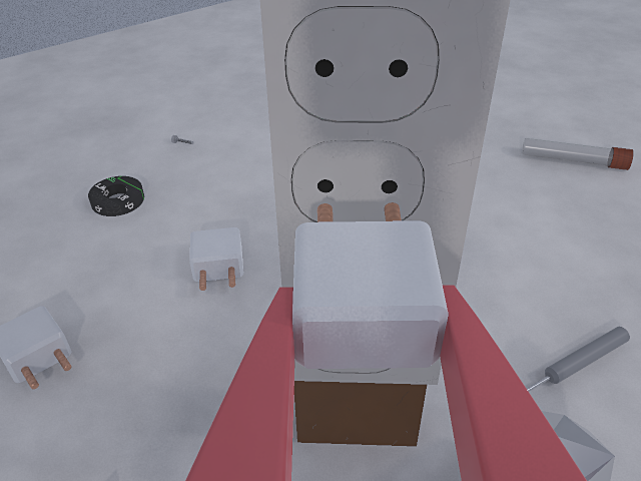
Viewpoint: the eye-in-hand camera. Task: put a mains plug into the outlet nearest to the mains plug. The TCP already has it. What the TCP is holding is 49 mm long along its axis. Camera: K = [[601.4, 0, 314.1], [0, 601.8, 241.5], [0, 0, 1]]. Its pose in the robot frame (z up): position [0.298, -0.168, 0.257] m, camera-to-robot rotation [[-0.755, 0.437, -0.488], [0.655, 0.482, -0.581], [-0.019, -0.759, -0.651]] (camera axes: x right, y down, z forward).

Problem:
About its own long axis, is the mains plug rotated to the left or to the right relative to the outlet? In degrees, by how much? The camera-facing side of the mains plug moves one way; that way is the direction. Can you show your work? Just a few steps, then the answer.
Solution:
Across its tip, its midline runs from (317, 208) to (398, 207)
Matched to the outlet, that would run from (317, 208) to (398, 207)
So it's rolled about 0°
So: 0°
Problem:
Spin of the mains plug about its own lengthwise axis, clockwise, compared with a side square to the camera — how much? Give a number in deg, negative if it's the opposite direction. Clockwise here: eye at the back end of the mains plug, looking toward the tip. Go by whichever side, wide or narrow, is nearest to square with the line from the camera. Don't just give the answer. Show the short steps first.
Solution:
Across its tip, its midline runs from (317, 208) to (398, 207)
Square to the camera, that would run from (317, 211) to (399, 204)
So it's rolled about 5° clockwise
So: 5
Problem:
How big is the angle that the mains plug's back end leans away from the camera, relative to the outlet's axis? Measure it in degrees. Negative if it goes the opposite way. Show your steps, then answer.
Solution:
If it were straight, the mains plug would be seen about 37° from end-on
It's seen about 40° from end-on
Its back end leans 40 - 37 = 3° further from the camera, so its tip points nearer to the camera
So: 3
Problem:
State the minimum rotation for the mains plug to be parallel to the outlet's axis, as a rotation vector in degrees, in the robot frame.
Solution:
[2, -2, -3]
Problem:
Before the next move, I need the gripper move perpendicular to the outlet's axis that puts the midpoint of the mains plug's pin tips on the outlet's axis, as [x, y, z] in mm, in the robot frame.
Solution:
[0.1, -0.1, 0.1]
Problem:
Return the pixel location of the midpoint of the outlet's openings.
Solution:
(357, 186)
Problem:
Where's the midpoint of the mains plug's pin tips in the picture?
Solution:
(358, 207)
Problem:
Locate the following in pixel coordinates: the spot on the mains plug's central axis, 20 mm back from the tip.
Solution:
(362, 256)
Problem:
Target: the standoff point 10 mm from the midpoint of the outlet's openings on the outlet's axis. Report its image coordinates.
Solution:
(357, 206)
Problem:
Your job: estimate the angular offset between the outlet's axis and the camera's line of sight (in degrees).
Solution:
35
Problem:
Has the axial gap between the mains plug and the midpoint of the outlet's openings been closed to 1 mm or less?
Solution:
no
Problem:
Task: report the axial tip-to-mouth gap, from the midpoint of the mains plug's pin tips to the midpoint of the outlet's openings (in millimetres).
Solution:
10.3
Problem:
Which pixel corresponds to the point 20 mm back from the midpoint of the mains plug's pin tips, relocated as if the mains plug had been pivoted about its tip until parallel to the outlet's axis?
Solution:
(358, 254)
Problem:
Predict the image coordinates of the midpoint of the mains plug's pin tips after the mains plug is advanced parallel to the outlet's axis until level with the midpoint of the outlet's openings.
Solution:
(357, 186)
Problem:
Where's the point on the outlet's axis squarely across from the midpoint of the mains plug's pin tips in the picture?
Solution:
(357, 207)
